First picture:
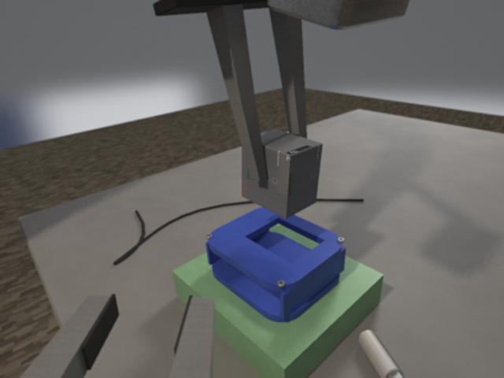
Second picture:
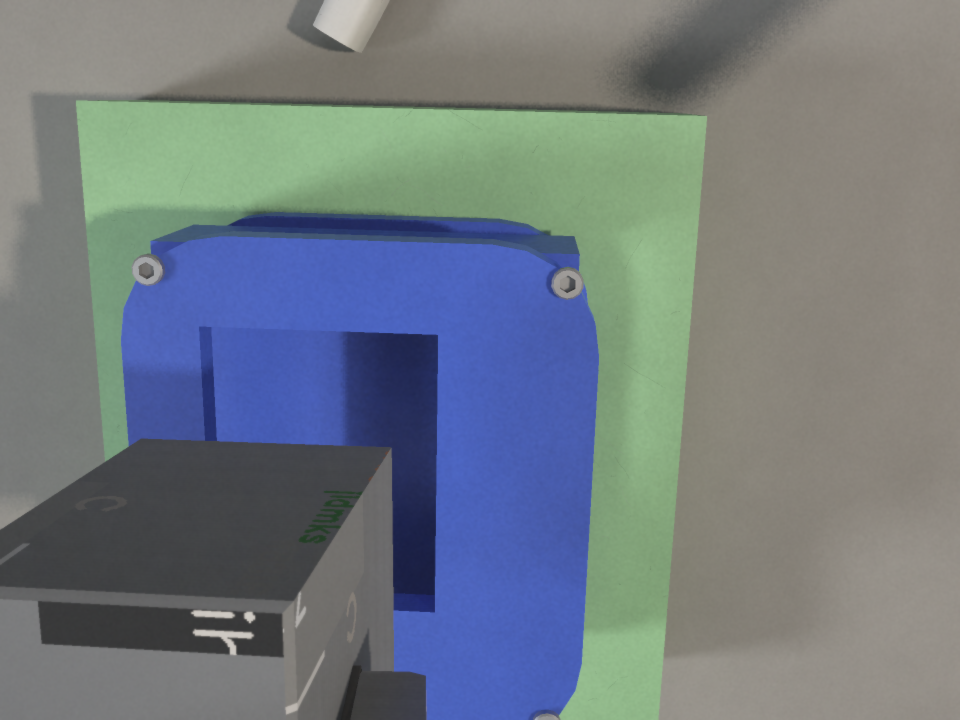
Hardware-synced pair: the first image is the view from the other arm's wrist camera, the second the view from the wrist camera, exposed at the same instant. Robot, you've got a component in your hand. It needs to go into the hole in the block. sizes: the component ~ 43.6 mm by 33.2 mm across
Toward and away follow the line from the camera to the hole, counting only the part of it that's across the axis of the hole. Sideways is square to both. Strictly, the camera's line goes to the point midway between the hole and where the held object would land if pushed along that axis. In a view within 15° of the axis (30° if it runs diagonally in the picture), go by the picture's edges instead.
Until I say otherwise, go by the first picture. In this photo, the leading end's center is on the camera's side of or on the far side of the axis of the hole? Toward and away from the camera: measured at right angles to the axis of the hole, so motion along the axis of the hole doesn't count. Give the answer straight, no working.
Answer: far side

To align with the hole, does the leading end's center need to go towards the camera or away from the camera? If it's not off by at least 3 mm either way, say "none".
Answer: towards

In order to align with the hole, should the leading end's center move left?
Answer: no

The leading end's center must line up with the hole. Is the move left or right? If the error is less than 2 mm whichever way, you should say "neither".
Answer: right

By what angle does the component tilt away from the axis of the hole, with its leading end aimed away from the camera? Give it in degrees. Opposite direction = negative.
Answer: 0

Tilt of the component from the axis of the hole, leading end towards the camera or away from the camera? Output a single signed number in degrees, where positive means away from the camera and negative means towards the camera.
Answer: 0

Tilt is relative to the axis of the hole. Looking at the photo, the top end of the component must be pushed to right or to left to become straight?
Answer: left

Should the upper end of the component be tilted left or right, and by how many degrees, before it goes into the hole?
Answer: Left, 4 degrees

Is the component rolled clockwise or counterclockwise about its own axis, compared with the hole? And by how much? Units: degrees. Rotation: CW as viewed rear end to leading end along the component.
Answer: 1° counterclockwise

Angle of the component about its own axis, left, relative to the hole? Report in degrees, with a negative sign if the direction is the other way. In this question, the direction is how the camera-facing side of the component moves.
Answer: -1
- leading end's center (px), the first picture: [278, 200]
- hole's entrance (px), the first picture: [284, 238]
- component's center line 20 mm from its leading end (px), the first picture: [279, 175]
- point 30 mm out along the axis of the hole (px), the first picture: [283, 204]
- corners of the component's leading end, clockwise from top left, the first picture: [243, 197], [272, 184], [314, 203], [285, 219]
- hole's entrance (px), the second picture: [320, 474]
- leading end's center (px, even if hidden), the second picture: [272, 597]
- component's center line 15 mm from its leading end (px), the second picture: [234, 651]
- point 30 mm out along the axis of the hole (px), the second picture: [274, 557]
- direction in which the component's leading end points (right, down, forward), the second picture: [0.10, -0.20, 0.97]
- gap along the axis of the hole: 31.3 mm
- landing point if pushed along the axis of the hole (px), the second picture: [321, 503]
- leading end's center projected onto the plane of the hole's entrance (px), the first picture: [279, 235]

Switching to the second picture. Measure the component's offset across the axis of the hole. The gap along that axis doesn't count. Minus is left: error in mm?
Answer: 2.3 mm

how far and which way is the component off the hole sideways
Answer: 2.3 mm right
